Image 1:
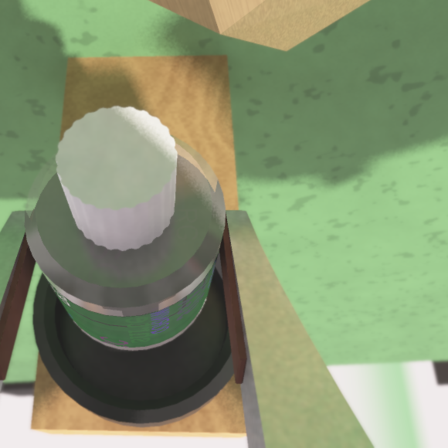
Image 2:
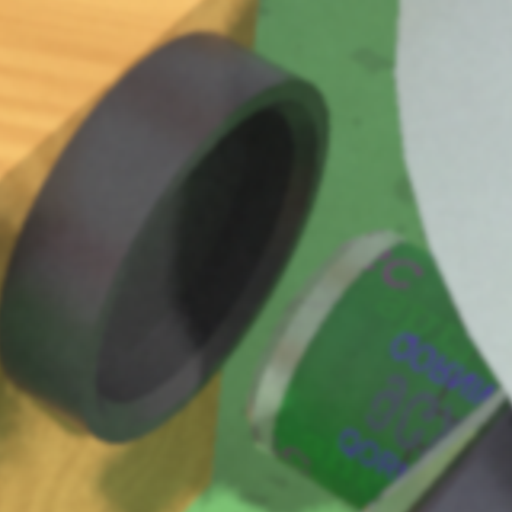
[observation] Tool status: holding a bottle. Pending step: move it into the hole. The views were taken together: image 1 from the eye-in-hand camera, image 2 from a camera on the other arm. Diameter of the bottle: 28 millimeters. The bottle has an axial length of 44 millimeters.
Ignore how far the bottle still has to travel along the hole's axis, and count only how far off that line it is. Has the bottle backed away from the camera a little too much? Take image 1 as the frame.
Yes
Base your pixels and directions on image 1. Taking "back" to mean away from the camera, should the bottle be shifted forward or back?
forward
